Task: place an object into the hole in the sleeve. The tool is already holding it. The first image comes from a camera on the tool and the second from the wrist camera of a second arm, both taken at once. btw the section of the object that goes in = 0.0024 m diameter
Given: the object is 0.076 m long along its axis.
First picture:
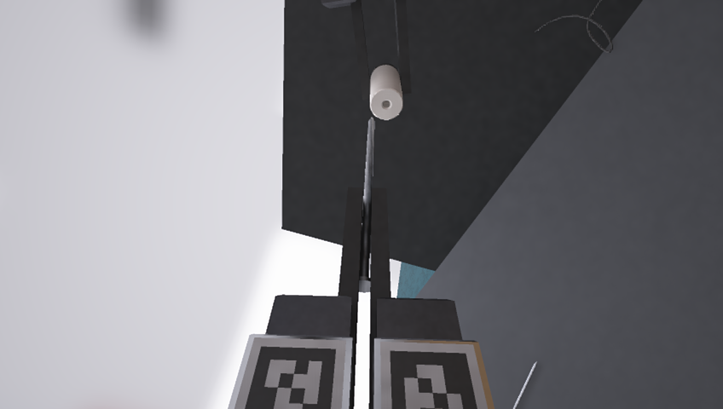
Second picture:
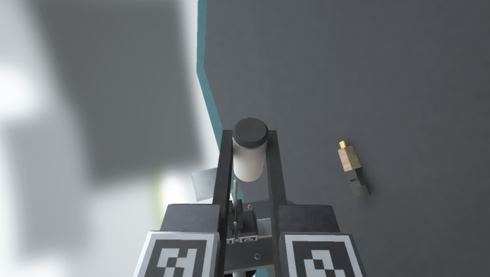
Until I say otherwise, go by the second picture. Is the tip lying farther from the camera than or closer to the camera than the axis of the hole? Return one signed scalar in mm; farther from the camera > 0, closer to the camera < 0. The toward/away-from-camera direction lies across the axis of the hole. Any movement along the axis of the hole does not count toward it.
-0.2

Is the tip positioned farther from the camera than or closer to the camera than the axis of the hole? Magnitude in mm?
0.2 mm closer

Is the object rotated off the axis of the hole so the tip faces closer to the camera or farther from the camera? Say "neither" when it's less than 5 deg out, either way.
neither

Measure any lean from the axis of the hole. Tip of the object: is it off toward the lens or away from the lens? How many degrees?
Toward the lens, 3°
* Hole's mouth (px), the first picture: [386, 104]
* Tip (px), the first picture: [371, 117]
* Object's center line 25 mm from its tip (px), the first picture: [369, 155]
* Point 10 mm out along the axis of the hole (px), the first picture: [387, 115]
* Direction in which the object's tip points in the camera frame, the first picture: [0.05, -0.70, 0.72]
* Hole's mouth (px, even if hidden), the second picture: [248, 169]
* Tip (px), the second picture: [235, 178]
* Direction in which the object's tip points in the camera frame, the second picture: [0.04, -0.55, -0.83]
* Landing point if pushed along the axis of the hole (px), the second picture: [235, 169]
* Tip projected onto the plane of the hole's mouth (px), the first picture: [371, 105]

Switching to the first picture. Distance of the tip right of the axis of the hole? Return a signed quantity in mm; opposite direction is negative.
-6.1

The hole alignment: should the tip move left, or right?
Right
